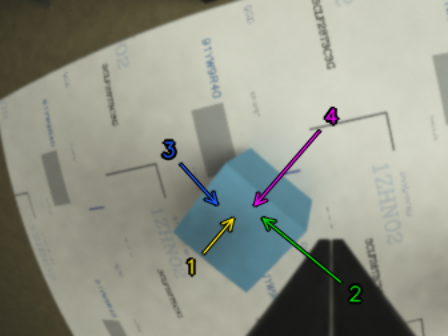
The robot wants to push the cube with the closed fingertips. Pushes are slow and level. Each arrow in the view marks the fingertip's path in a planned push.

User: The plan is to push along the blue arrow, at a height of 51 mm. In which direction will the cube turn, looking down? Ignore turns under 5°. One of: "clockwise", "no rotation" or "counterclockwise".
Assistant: no rotation
